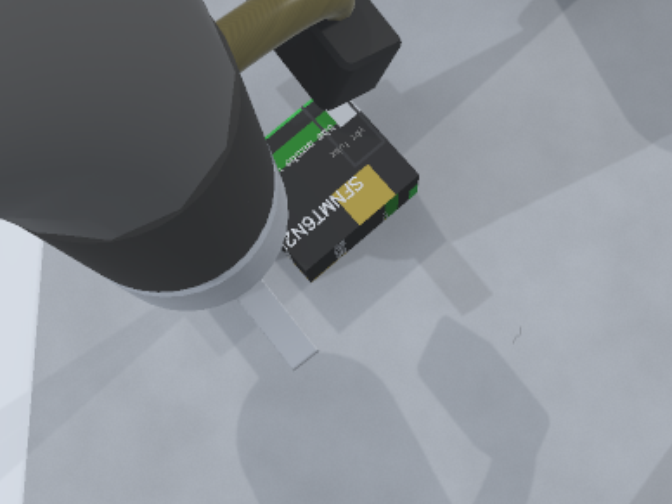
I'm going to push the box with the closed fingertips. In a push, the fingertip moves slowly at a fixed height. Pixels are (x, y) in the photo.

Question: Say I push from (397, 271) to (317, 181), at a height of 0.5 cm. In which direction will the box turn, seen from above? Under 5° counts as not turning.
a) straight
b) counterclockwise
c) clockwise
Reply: a
